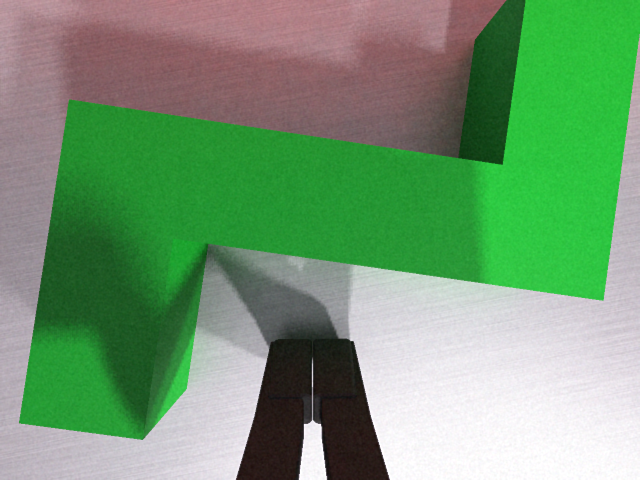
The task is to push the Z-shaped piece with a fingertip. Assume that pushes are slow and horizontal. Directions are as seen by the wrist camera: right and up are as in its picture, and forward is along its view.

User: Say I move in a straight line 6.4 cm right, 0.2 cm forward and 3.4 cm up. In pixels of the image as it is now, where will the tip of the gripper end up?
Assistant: [524, 239]

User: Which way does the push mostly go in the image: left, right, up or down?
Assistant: right

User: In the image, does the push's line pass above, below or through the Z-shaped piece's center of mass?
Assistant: Below it

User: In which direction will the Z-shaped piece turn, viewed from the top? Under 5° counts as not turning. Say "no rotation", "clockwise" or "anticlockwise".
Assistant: anticlockwise
